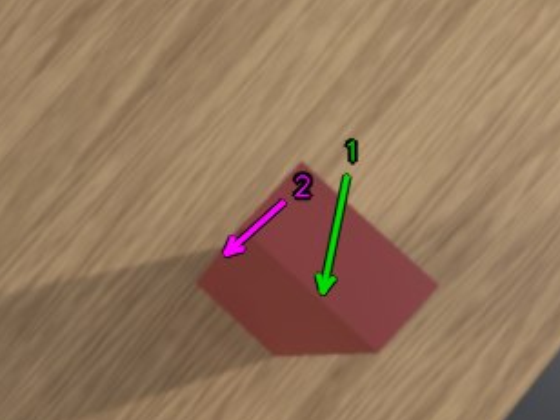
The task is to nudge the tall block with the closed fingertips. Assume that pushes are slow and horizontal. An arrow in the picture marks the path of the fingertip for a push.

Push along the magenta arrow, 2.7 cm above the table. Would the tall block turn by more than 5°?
Yes.
